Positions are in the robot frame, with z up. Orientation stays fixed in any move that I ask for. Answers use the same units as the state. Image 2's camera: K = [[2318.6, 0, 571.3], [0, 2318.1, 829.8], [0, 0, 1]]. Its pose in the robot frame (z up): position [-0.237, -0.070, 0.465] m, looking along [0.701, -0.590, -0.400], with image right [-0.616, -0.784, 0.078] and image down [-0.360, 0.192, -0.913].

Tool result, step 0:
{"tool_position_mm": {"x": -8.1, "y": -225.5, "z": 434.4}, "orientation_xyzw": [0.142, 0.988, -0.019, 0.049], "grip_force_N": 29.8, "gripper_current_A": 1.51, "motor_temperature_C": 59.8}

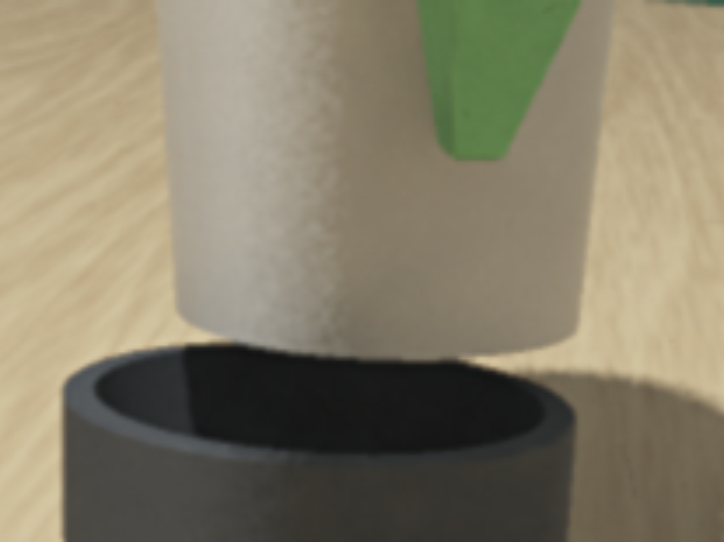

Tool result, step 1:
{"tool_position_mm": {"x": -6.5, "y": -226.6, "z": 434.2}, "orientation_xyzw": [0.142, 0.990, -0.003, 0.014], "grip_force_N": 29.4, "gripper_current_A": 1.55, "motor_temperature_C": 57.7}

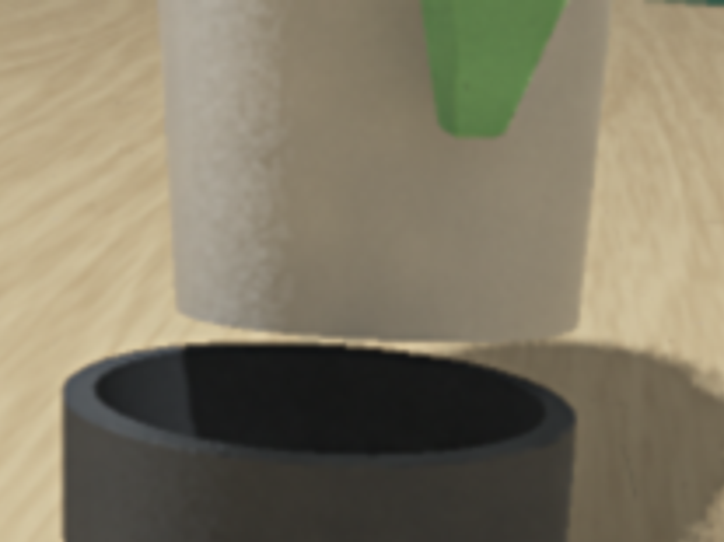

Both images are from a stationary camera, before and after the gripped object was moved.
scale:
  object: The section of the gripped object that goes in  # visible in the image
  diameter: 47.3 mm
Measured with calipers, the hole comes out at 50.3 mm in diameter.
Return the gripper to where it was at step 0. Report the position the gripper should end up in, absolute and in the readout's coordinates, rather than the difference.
{"x": -8.1, "y": -225.5, "z": 434.4}
